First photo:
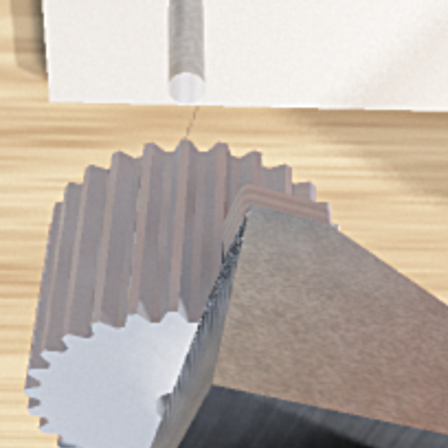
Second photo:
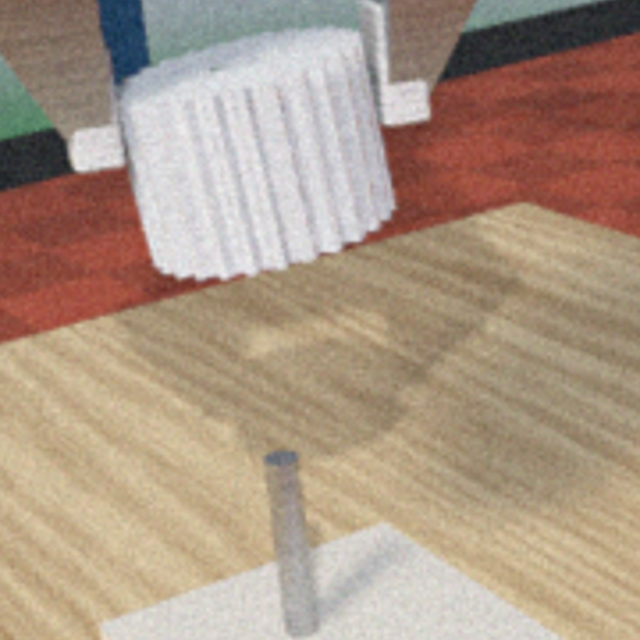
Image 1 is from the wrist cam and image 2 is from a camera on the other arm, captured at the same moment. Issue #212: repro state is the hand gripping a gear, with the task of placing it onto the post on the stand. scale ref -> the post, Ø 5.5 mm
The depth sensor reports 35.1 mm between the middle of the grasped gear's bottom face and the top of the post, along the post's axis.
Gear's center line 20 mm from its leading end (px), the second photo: (240, 92)
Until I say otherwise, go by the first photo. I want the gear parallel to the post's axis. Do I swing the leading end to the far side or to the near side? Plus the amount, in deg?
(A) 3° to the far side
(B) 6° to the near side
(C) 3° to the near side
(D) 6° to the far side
D
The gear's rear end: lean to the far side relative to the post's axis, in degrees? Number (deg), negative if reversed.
6
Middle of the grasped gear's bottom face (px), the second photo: (273, 231)
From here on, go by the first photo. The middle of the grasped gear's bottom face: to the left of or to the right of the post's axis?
Right
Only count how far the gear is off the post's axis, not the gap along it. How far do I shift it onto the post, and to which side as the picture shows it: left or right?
0.9 mm to the left
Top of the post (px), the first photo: (186, 88)
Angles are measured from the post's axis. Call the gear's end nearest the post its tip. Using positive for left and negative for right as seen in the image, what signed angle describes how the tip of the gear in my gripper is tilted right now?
-3°
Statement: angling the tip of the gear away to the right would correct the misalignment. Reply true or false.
false
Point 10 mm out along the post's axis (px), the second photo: (273, 397)
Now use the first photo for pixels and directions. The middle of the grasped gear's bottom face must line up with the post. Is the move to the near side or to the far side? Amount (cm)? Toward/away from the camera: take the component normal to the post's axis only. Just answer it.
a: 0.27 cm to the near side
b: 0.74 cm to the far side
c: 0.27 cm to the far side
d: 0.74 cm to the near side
c
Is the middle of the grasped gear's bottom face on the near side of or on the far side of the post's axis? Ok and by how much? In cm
Near side, 0.27 cm
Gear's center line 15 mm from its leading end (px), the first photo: (188, 343)
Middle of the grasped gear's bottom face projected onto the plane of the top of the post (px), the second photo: (298, 454)
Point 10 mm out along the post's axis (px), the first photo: (186, 132)
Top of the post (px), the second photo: (281, 458)
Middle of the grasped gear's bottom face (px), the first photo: (194, 243)
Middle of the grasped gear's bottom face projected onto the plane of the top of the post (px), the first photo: (192, 72)
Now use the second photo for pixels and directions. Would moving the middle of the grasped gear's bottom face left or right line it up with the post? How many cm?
Left, 0.28 cm
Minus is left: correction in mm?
-2.8 mm
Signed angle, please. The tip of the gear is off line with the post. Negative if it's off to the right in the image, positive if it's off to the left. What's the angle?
-7°
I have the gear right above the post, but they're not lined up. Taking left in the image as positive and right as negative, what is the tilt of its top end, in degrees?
7°
